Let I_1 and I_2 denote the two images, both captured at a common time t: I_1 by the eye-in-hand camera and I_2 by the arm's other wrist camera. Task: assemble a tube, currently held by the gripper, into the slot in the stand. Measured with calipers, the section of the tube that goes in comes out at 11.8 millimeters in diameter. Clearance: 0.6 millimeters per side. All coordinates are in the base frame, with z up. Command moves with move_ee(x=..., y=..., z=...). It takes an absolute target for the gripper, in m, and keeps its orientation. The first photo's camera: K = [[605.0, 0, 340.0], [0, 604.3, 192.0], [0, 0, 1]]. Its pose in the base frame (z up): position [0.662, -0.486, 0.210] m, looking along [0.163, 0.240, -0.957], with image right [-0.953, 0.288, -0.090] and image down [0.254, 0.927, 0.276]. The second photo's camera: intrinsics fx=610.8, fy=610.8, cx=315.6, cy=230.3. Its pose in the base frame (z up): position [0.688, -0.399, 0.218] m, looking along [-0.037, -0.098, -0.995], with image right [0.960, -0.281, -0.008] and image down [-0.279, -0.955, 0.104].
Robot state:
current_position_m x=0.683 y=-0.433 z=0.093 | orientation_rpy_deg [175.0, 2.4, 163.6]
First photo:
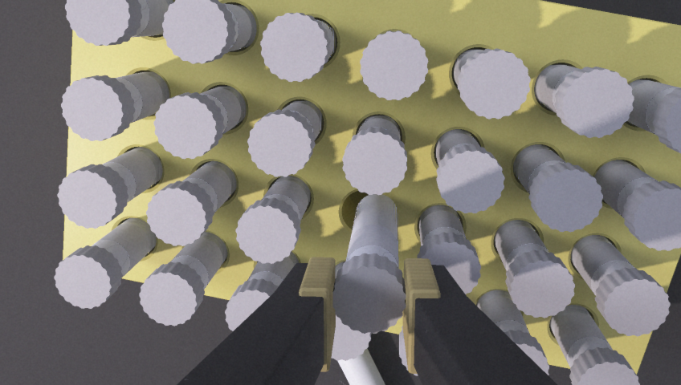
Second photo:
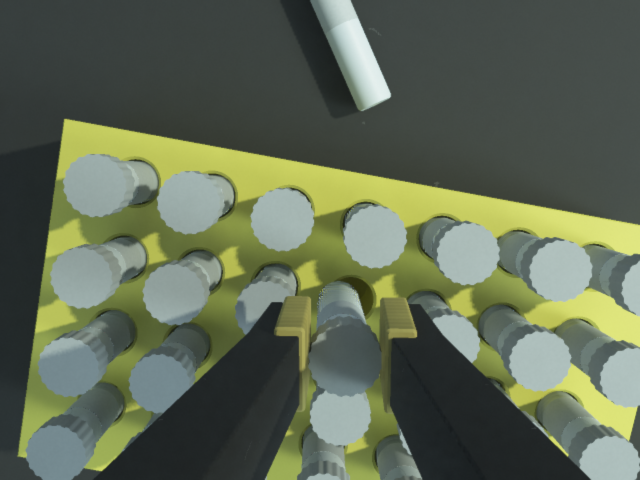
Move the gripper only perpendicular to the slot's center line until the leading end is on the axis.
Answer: move_ee(x=0.687, y=-0.434, z=0.093)
